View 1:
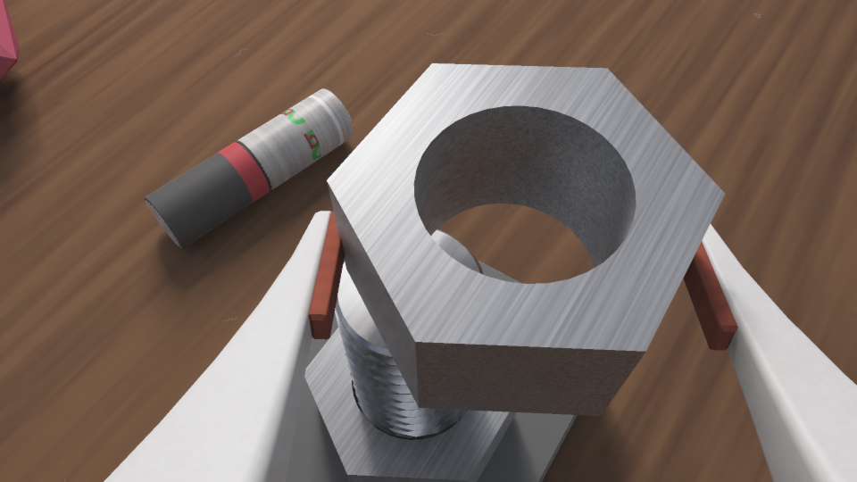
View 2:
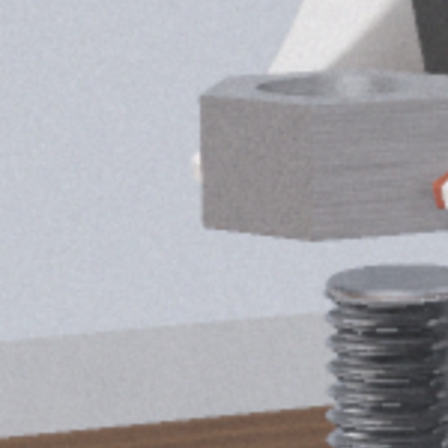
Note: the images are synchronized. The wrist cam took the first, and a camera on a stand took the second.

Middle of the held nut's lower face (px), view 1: [506, 276]
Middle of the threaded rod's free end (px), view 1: [409, 285]
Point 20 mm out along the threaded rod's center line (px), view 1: [405, 207]
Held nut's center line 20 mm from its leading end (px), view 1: [523, 189]
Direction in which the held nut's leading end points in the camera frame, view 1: [0.01, 0.53, 0.85]
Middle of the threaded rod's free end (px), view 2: [400, 277]
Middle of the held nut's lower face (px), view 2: [338, 217]
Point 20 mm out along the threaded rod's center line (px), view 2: [397, 147]
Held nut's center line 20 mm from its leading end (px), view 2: [336, 88]
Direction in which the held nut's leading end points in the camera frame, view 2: [0.02, 0.97, 0.24]
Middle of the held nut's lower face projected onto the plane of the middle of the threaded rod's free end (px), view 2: [339, 266]
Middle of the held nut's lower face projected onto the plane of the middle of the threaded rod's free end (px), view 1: [501, 302]

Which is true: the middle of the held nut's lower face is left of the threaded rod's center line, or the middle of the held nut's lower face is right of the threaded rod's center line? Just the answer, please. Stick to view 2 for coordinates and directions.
Left

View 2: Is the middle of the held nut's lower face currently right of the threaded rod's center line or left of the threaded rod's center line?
Left

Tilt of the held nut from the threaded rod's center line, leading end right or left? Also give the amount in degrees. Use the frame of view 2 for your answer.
Left, 1°

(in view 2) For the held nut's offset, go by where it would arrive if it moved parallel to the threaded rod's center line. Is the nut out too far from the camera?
Yes

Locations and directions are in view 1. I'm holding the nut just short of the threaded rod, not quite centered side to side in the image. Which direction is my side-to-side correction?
Leftward.

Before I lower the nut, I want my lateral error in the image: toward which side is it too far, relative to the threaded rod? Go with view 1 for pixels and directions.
The right.
